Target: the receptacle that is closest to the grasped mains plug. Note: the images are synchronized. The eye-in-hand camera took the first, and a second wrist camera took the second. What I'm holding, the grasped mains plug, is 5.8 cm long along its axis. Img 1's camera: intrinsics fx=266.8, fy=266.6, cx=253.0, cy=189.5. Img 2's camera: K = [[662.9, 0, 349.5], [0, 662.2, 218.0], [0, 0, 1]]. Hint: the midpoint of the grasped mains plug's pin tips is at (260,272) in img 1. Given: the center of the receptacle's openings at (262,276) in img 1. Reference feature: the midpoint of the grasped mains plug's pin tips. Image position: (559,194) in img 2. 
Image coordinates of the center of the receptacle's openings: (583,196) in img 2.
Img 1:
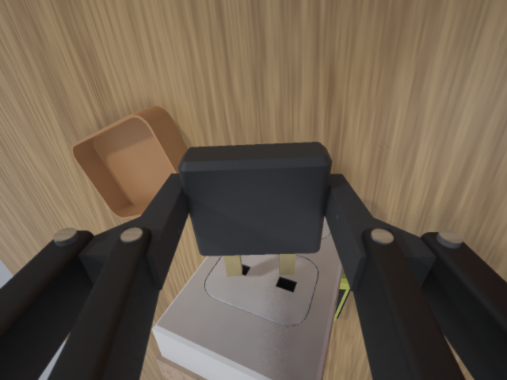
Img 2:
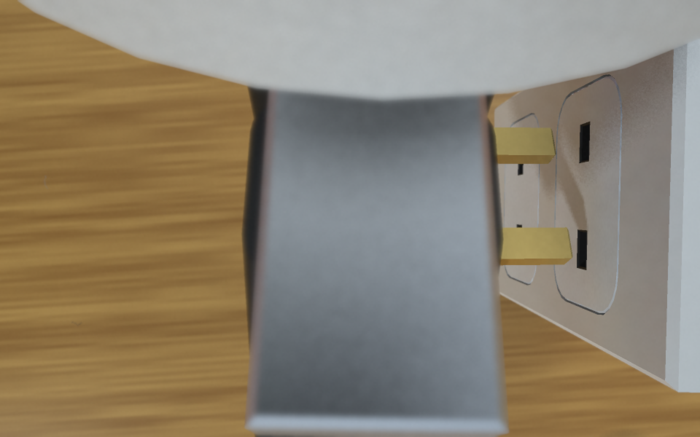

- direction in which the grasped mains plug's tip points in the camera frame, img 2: [1.00, 0.00, 0.07]
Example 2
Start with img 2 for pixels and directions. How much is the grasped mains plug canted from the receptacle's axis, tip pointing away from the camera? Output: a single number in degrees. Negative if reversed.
4
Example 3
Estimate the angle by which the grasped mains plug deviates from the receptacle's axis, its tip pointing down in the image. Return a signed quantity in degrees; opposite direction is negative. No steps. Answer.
-1
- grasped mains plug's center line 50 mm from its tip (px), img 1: (255,173)
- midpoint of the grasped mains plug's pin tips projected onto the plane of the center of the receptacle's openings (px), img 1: (260,281)
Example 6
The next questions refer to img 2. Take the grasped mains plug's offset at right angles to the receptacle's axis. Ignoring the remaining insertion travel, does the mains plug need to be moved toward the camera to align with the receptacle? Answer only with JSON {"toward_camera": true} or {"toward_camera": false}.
{"toward_camera": false}
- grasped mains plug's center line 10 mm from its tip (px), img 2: (510,194)
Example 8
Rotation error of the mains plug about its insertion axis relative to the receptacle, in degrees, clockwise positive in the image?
-22
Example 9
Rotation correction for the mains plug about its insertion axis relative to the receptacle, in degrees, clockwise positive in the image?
+22
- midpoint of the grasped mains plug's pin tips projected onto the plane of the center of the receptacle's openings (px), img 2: (588,195)
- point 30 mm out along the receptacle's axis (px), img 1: (263,224)
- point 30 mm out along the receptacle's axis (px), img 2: (437,193)
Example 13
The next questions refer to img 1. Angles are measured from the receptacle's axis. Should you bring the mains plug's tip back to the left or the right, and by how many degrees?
The left, 3°
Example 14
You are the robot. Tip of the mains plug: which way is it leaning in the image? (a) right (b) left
a
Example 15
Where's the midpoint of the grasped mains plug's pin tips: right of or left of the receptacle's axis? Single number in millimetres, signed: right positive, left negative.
-1
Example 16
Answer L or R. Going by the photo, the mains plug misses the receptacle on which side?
L
